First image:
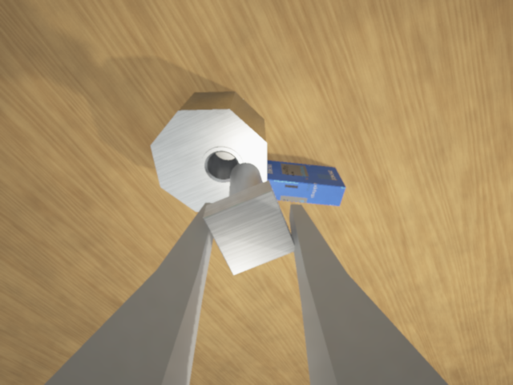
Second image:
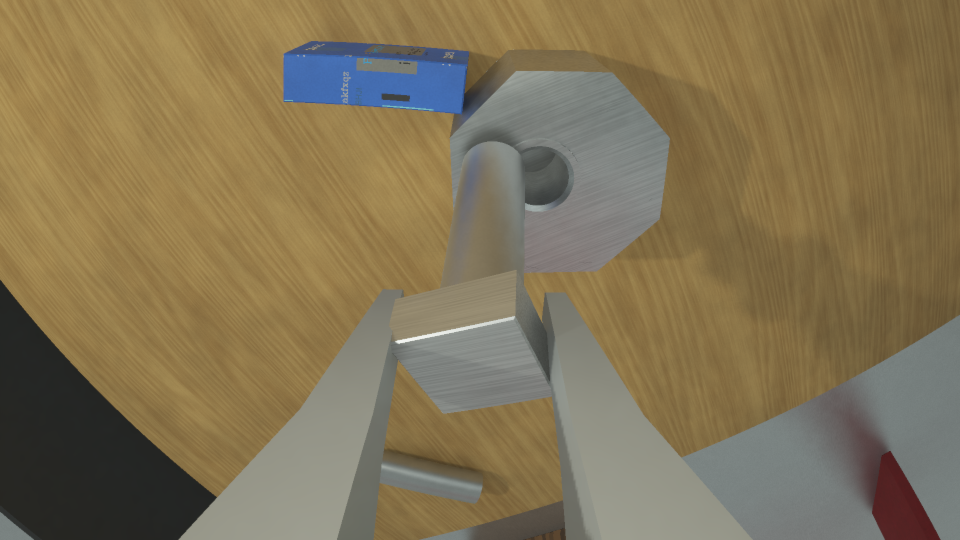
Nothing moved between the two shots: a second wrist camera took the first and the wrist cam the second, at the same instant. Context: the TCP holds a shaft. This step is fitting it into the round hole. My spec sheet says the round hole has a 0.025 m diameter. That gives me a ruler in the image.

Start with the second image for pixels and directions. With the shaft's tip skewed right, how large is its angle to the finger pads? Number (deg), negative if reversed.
4
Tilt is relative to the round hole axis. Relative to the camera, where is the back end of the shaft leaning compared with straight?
Away from the camera
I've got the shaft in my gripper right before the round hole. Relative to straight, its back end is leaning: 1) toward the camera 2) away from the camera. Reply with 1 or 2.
2
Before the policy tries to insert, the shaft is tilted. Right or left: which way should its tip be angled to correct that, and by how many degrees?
Left, 6 degrees
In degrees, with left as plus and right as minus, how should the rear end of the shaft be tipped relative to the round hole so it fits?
-6°
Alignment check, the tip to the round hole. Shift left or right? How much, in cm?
right, 1.72 cm
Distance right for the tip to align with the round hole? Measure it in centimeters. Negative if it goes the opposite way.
1.72
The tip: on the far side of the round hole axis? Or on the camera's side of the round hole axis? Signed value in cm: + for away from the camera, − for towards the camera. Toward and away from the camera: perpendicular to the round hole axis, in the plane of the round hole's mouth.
-0.98
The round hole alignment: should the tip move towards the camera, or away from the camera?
away
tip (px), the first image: (245, 177)
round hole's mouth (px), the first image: (222, 167)
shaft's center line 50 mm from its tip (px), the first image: (248, 199)
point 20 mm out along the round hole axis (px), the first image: (219, 179)
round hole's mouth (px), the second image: (539, 179)
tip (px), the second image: (493, 168)
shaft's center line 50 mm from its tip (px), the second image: (485, 253)
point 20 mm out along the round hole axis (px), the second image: (544, 199)
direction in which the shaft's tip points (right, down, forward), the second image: [0.07, -0.69, 0.72]
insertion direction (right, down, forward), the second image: [0.00, -0.52, 0.85]
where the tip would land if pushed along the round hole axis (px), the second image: (493, 164)
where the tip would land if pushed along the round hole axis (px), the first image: (245, 174)
